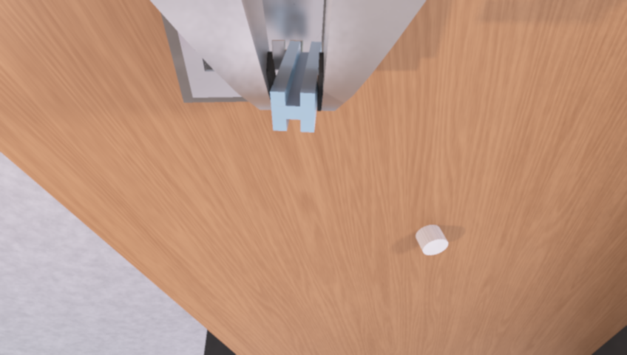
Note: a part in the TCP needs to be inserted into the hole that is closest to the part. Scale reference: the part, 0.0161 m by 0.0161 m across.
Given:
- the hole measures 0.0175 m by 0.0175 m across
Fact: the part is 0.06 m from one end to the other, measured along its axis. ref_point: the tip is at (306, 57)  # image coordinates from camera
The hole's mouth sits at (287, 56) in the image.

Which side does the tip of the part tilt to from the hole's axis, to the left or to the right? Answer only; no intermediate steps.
right
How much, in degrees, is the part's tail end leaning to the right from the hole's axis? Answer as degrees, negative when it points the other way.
-11
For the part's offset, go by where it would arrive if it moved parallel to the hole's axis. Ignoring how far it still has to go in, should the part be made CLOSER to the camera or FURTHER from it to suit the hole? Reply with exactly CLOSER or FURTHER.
FURTHER
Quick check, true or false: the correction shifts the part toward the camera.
False
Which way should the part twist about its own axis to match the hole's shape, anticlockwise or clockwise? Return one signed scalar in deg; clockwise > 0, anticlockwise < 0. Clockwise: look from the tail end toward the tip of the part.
2
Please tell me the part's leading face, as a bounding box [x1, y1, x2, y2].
[290, 40, 321, 73]
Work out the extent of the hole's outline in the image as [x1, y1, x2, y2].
[272, 41, 301, 70]
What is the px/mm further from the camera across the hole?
1.7
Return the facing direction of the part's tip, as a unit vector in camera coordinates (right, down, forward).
[0.06, -0.65, 0.76]
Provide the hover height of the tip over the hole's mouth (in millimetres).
30.7 mm
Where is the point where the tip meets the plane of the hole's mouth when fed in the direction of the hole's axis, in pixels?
(300, 40)
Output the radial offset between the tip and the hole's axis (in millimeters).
12.2 mm
